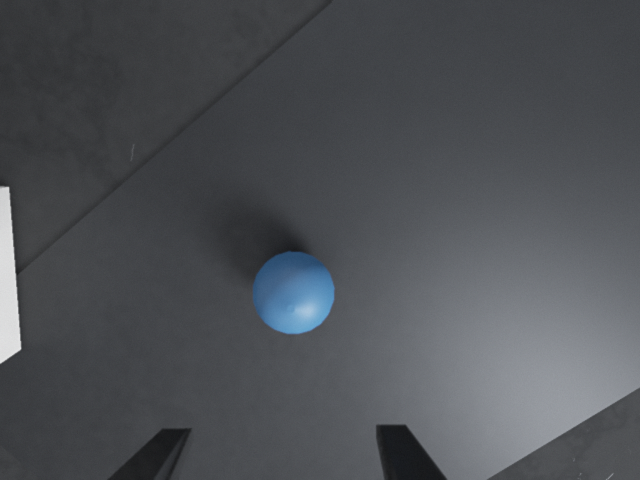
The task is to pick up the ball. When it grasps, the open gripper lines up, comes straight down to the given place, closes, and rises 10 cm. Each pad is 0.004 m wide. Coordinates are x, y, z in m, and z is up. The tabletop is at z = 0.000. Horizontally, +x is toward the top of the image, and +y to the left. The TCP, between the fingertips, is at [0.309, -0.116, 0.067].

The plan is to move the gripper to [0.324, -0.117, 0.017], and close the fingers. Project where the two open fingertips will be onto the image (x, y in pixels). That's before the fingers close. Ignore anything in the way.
[234, 304] and [360, 302]

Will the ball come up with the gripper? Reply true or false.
true
